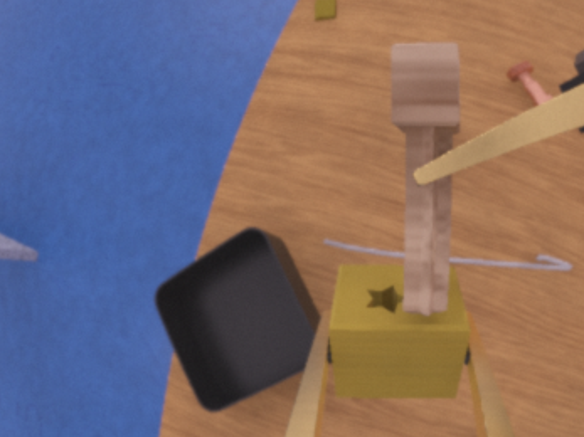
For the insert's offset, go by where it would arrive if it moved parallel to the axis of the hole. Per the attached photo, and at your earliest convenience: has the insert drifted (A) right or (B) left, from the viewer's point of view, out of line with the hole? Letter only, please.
A
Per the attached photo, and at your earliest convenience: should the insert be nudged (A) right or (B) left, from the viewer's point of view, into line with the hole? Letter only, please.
B
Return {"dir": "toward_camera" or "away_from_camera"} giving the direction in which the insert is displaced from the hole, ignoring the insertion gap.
{"dir": "toward_camera"}
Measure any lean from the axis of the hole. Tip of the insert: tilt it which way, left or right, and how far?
2° to the left
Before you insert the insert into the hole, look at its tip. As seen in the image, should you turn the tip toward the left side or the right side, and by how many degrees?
The left side, 2 degrees
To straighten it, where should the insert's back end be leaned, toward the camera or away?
It should be leaned toward the camera.
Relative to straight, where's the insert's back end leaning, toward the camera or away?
It's leaning away from the camera.
